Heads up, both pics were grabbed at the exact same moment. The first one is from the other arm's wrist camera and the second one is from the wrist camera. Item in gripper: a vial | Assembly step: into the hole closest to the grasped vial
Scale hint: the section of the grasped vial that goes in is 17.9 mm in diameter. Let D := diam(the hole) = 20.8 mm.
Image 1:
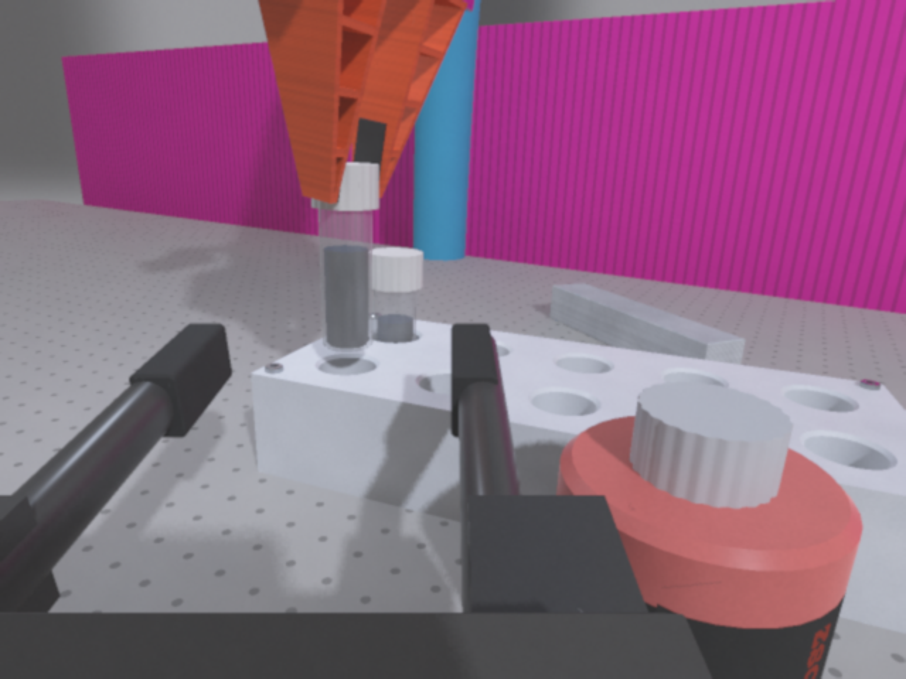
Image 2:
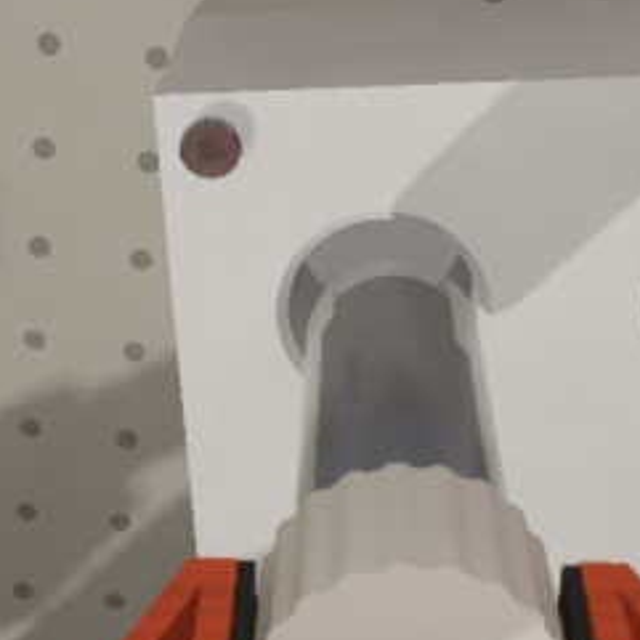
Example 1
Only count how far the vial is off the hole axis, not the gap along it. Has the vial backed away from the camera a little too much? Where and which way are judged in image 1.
Yes
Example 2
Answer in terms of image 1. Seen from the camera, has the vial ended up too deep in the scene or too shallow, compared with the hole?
Too deep
